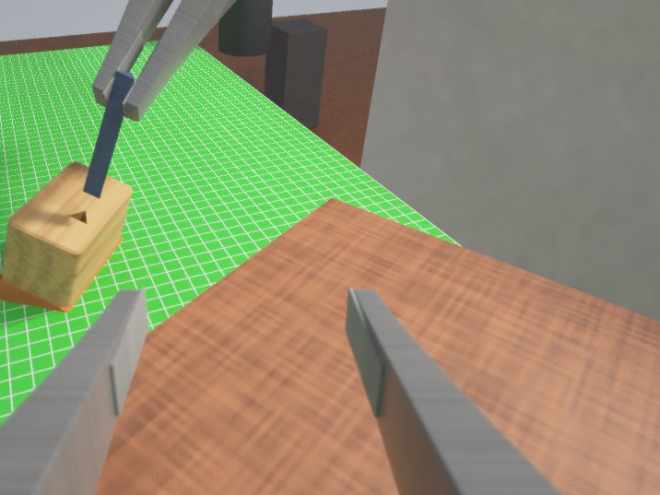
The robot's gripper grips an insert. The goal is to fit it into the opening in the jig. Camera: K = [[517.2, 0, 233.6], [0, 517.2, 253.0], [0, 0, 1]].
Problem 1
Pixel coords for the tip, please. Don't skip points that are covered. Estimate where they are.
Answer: (93, 193)

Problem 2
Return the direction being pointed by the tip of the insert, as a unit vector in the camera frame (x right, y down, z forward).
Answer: [-0.37, 0.80, 0.46]

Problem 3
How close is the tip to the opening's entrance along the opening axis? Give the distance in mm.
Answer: 16.0 mm

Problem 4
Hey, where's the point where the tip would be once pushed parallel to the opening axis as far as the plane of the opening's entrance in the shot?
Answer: (87, 220)

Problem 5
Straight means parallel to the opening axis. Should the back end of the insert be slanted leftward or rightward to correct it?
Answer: It should be slanted leftward.

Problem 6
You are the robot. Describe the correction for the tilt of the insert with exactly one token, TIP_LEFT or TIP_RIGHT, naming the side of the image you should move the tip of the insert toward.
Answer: TIP_RIGHT

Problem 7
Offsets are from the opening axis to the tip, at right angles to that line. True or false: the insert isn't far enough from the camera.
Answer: True

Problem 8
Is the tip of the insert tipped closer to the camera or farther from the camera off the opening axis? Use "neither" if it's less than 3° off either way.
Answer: closer
